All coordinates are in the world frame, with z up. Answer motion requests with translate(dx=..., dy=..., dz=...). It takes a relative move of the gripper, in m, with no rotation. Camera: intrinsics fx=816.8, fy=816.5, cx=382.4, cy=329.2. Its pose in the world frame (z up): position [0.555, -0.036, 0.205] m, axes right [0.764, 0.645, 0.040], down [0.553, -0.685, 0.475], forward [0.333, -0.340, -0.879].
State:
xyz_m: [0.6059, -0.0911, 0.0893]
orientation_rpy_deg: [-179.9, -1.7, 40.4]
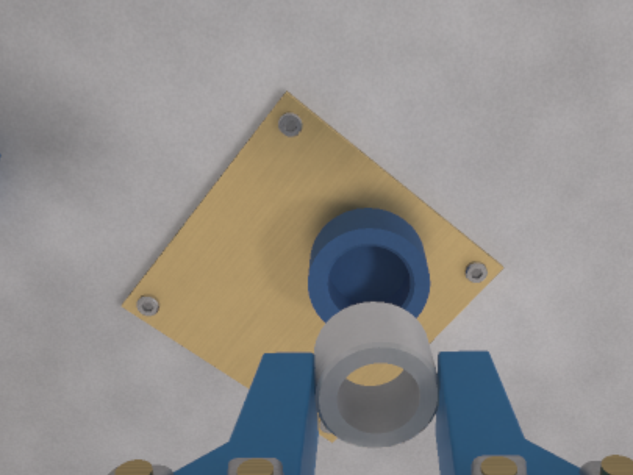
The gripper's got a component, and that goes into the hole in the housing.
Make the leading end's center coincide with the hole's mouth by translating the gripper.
translate(dx=0.0119, dy=-0.0125, dz=-0.0643)
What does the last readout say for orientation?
[-179.9, -1.7, 40.4]
